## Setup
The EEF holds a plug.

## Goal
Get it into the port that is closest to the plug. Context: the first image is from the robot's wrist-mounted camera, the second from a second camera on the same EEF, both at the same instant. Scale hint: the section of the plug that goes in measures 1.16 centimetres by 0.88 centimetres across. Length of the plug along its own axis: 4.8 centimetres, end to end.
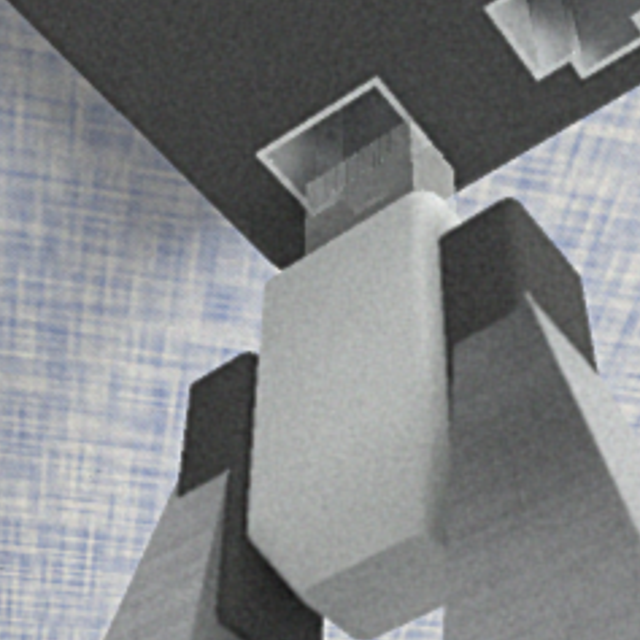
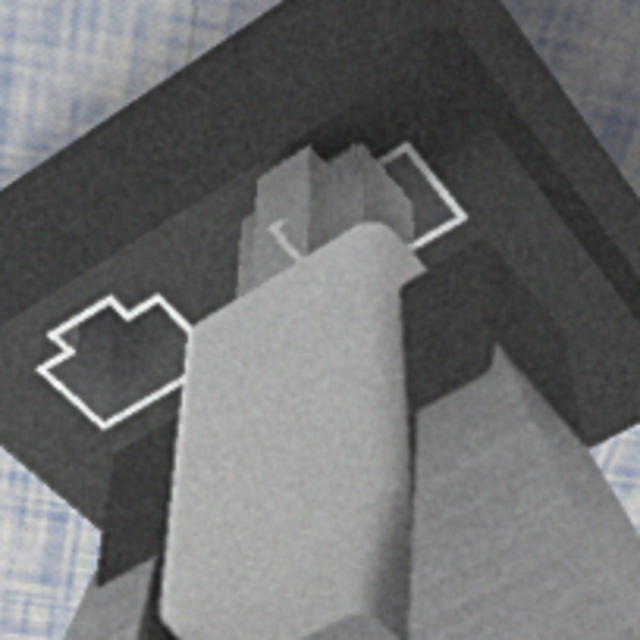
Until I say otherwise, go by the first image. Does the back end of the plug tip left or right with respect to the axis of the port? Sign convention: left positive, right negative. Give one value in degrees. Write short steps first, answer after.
Tip at (379, 174)
30 mm back along its center line: (385, 404)
If it were straight, that would be at (385, 404)
The difference has a component of 0.1 px right
At about 13.16 px/mm, that's 0.1 / 13.16 = 0.0 mm
Its back end leans asin(0.0 / 30) = 0° that way
Answer: 0

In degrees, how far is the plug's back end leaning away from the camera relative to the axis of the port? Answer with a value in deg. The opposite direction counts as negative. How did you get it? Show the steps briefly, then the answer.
If it were straight, the plug would be seen about 35° from end-on
It's seen about 35° from end-on
Its back end leans 35 - 35 = 0°
Answer: 0

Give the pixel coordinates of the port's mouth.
(344, 148)

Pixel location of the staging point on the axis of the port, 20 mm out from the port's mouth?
(343, 290)

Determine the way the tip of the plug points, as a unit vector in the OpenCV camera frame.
[-0.04, -0.71, 0.71]

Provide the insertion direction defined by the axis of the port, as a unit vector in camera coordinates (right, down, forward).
[-0.04, -0.71, 0.71]

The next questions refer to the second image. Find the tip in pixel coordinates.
(326, 209)

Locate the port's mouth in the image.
(367, 222)

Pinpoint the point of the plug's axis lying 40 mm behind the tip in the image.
(326, 580)

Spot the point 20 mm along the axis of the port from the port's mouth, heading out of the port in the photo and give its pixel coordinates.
(372, 383)

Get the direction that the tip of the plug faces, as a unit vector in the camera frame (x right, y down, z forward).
[-0.03, -0.69, 0.72]

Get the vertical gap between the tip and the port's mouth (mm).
1.2 mm

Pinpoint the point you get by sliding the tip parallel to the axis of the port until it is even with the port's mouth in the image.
(326, 201)

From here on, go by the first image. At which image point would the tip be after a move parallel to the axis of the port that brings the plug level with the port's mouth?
(379, 167)

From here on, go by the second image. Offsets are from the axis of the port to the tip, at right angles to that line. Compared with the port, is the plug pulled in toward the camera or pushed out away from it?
Pulled in

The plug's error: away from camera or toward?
Toward the camera.

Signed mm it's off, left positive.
3.2 mm
